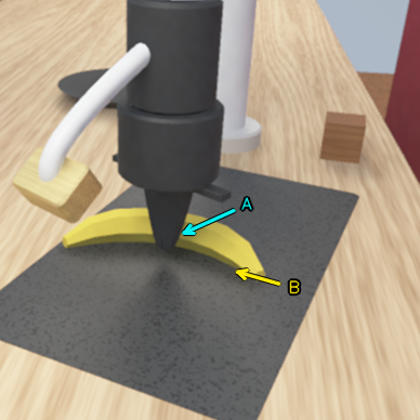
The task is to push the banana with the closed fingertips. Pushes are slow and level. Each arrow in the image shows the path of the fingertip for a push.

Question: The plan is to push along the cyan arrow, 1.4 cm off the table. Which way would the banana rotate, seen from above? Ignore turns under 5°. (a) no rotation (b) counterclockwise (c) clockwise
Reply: c
